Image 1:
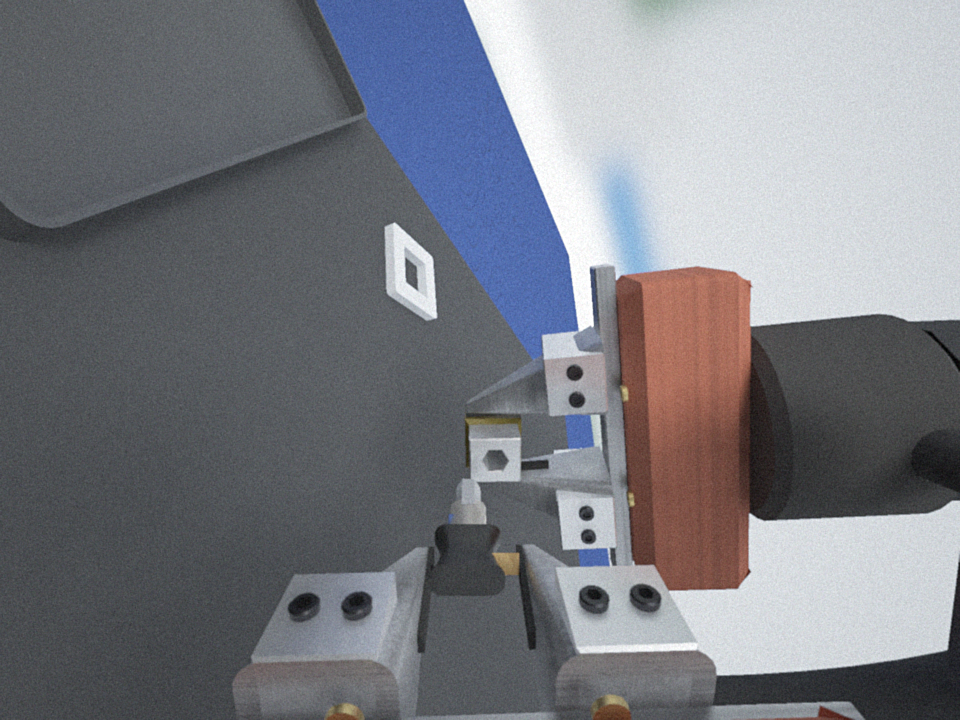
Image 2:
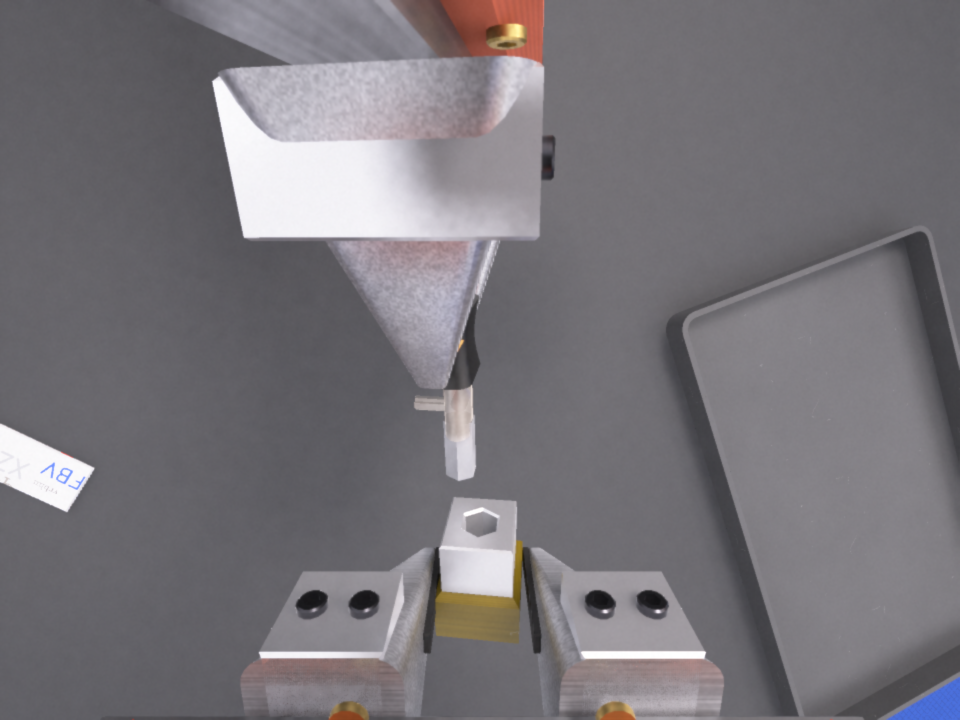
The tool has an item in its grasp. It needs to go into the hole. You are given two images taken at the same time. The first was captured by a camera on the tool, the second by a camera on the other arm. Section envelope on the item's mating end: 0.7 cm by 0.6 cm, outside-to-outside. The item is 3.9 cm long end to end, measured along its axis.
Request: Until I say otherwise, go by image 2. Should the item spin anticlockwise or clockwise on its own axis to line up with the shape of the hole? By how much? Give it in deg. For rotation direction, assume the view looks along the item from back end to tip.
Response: anticlockwise, 2°
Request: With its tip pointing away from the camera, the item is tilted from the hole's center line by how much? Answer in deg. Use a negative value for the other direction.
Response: 0
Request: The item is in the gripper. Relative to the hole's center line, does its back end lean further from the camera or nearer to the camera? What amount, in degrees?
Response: 0°
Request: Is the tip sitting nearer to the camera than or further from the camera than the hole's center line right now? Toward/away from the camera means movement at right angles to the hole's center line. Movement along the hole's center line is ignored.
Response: further
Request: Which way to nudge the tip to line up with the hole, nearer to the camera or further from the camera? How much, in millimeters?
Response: nearer, 9 mm
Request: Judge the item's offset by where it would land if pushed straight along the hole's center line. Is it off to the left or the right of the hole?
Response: left
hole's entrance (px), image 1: (495, 461)
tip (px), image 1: (468, 487)
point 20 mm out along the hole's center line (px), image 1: (499, 495)
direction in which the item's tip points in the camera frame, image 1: [-0.02, -0.24, 0.97]
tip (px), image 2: (461, 471)
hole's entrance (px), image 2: (480, 521)
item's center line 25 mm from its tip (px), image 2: (457, 368)
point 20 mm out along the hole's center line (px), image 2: (478, 439)
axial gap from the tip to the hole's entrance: 6 mm
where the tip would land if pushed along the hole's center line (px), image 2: (462, 495)
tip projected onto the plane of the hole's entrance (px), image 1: (468, 477)
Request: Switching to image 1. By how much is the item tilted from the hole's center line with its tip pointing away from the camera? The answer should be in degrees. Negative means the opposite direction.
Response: 0
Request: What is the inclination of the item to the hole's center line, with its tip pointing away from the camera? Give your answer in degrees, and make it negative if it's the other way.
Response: 0
